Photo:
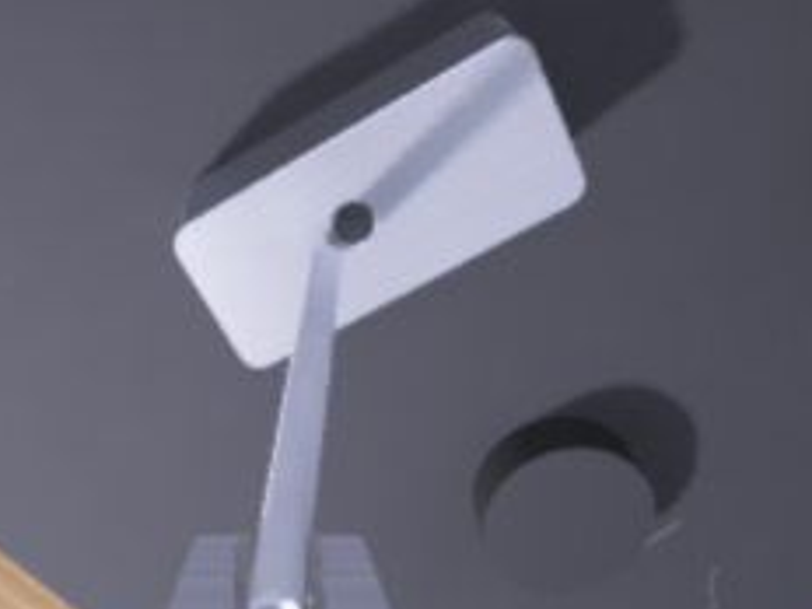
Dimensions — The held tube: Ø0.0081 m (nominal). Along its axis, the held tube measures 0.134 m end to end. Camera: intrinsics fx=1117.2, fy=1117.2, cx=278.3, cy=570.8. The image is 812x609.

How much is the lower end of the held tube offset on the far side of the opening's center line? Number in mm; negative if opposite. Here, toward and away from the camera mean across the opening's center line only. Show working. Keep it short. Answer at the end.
Tip at (325, 261), opening at (353, 224)
Gap along the axis ≈ 7.0 mm
Pushed straight in, it lands at (324, 251)
Its miss has a component of 22.1 px away from the camera
Scale that way ≈ 4.08 px/mm
Offset = 22.1 / 4.08 = 5.4 mm
Answer: 5.4

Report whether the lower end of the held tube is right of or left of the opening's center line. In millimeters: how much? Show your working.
Tip at (325, 261), opening at (353, 224)
Gap along the axis ≈ 7.0 mm
Pushed straight in, it lands at (324, 251)
Its miss has a component of 32.5 px left
Scale that way ≈ 4.13 px/mm
Offset = 32.5 / 4.13 = 7.9 mm
Answer: left, 7.9 mm

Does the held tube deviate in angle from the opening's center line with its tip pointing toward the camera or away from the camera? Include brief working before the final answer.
Tip at (325, 261)
50 mm back along its center line: (311, 355)
If it were straight, that would be at (334, 341)
The difference has a component of 10.2 px away from the camera
At about 4.62 px/mm, that's 10.2 / 4.62 = 2.2 mm
Its back end leans asin(2.2 / 50) = 3° that way, so its tip points toward the camera
Answer: toward
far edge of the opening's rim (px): (356, 245)
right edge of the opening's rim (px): (375, 220)
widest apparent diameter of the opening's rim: 44 px
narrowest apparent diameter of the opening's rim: 42 px
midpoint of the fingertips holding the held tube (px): (278, 544)
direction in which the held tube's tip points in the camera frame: [0.09, -0.60, 0.79]
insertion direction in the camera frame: [0.00, -0.56, 0.83]
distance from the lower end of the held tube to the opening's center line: 9.6 mm
